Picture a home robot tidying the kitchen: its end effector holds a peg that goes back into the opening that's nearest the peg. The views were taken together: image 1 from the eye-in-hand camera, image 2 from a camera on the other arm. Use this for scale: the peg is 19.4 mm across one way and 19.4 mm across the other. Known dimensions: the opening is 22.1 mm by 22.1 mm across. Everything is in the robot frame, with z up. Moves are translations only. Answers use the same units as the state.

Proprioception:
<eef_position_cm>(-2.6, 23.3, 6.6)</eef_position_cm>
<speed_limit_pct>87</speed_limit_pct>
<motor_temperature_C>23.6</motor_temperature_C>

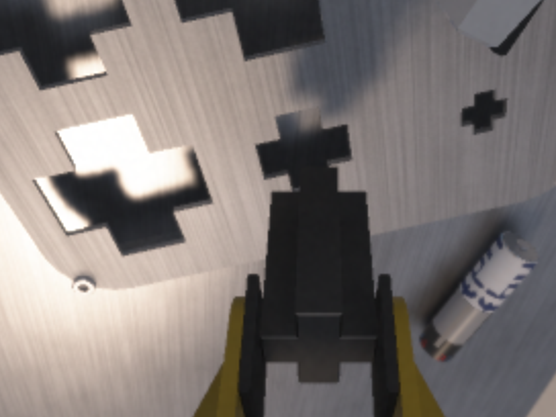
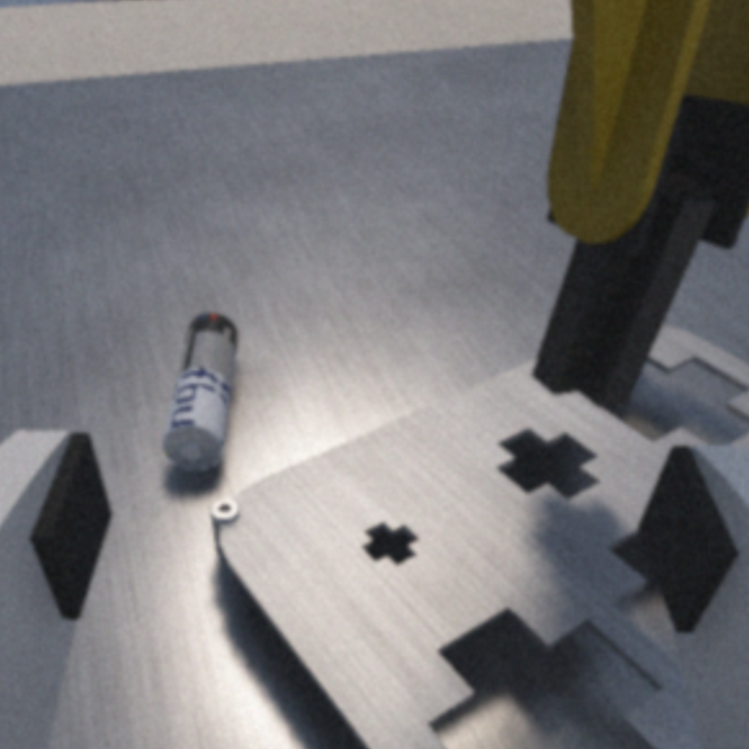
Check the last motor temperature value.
23.6 C
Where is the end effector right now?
(-2.6, 23.3, 6.6)
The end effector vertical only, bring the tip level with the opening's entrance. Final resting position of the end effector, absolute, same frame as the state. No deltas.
(-2.6, 23.3, 4.3)
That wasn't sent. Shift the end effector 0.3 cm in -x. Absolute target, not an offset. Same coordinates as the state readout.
(-2.9, 23.3, 6.6)
